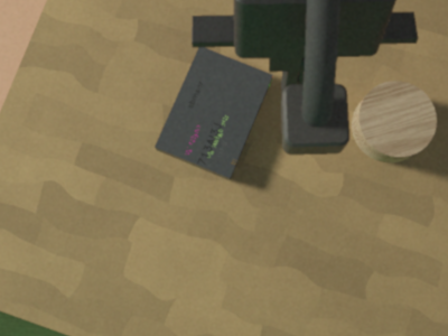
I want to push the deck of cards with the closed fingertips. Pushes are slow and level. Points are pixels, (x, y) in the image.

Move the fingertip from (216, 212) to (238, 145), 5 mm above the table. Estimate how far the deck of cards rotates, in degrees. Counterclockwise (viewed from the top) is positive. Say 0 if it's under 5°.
25
